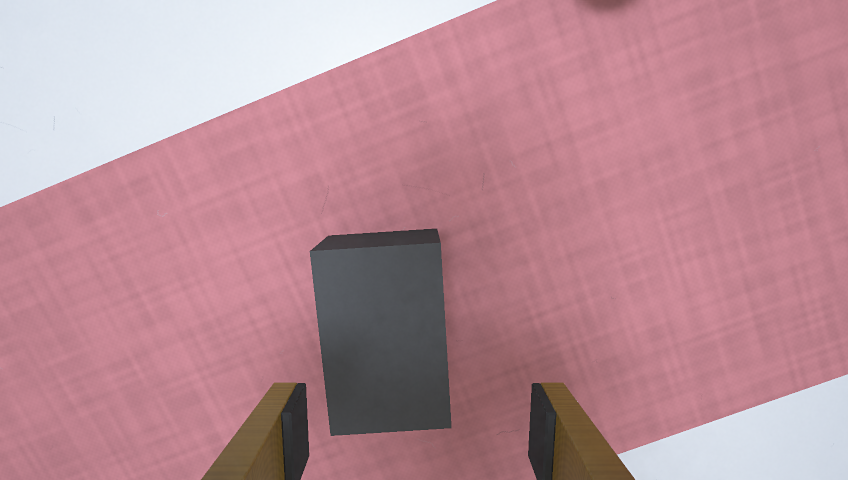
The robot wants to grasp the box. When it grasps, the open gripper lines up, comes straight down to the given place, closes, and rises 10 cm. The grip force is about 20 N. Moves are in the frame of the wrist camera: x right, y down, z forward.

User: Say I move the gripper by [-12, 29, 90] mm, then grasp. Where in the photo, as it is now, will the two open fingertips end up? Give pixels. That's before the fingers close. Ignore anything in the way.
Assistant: [332, 404] and [459, 404]

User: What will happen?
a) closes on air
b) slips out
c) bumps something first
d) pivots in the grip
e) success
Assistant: e

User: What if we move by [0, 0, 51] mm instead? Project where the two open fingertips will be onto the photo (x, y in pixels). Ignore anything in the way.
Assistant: [342, 366] and [498, 366]

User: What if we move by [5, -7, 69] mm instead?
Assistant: [362, 337] and [503, 337]

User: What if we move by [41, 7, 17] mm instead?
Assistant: [455, 421] and [649, 421]

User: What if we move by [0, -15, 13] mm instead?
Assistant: [319, 351] and [519, 351]

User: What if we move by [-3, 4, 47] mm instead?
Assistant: [332, 380] and [491, 380]

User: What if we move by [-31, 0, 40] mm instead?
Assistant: [251, 374] and [418, 375]
